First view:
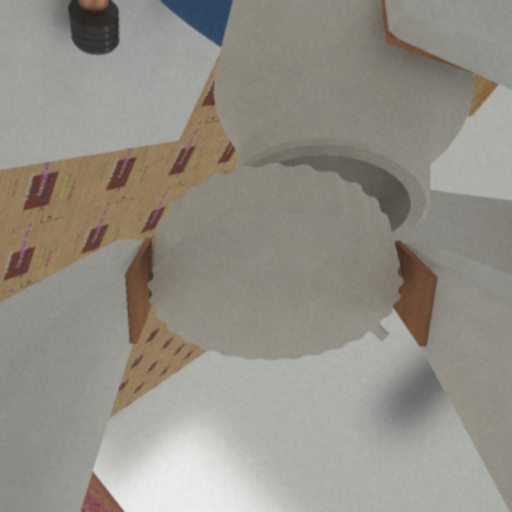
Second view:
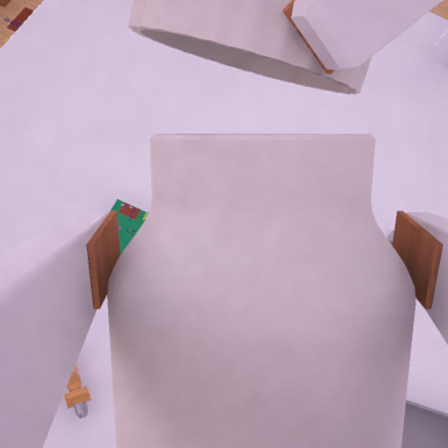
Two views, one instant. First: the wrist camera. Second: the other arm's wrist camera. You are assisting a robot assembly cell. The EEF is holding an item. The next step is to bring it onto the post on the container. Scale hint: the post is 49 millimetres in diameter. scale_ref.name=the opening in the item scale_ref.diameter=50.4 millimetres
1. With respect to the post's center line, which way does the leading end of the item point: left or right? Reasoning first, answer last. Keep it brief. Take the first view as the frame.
Leading end at [271, 254]
10 mm back along its center line: [273, 288]
If it were straight, that would be at [266, 292]
The difference has a component of 7.0 px right
At about 4.39 px/mm, that's 7.0 / 4.39 = 1.6 mm
Its tail end leans asin(1.6 / 10) = 9° that way, so its leading end points left
So: left

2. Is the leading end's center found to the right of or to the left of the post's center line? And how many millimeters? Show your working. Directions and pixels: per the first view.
Leading end at [271, 254], post at [326, 206]
Gap along the axis ≈ 16.4 mm
Pushed straight on, it lands at [280, 197]
Its miss has a component of 47.5 px left
Scale that way ≈ 3.99 px/mm
Offset = 47.5 / 3.99 = 11.9 mm
So: left, 11.9 mm

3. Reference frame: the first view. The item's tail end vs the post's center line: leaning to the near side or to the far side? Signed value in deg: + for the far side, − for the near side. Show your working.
Leading end at [271, 254]
10 mm back along its center line: [273, 288]
If it were straight, that would be at [266, 292]
The difference has a component of 3.8 px to the near side
At about 1.78 px/mm, that's 3.8 / 1.78 = 2.1 mm
Its tail end leans asin(2.1 / 10) = 12° that way, so its leading end points to the far side
So: -12

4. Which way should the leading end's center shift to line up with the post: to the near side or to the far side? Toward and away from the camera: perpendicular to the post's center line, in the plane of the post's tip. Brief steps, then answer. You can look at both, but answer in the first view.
The first view: leading end at [271, 254], post at [326, 206]
The second view: leading end at [245, 62], post at [260, 133]
Let g be the gap along the axis, d the offset away from the first view's camera, and s the offset to the right in the first view
s ≈ -11.9 mm
In the first view it looks 12.3 mm out along the axis: 0.83 g + 0.56 d + 0.03 s = 12.3
In the second view it looks -4.0 mm across the axis (right is positive): -0.89 d + 0.46 s = -4.0
Solving: g = 16.4 mm, d = -1.7 mm
So: far side
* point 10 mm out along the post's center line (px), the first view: [323, 240]
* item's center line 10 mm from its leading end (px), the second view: [256, 18]
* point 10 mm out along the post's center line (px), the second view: [261, 86]
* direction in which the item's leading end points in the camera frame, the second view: [-0.26, 0.92, 0.29]
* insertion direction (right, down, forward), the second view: [0.00, 0.97, 0.24]
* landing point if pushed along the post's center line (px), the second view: [244, 133]
